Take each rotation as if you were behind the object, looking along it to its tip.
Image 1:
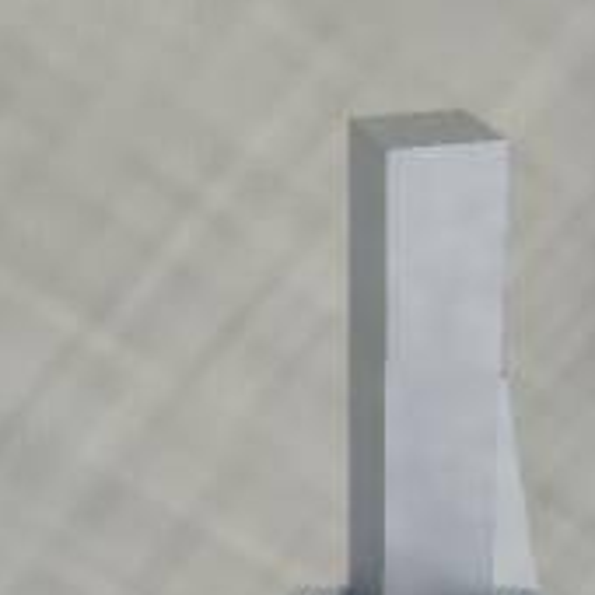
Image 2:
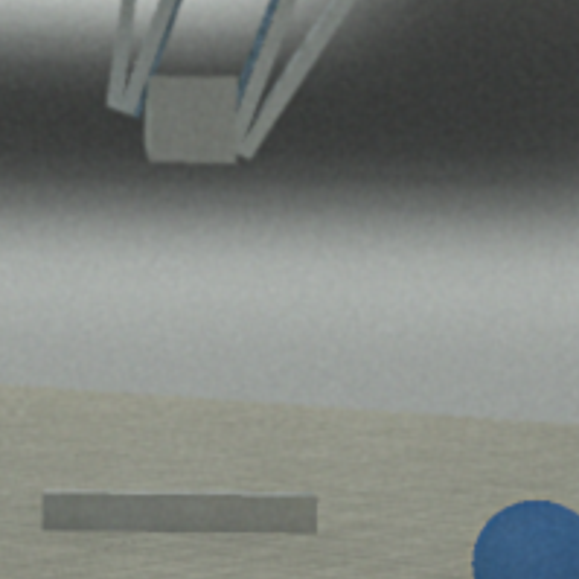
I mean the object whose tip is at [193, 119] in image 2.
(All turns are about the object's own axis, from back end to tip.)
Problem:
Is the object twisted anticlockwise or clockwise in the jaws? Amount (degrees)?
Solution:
Clockwise, 20°
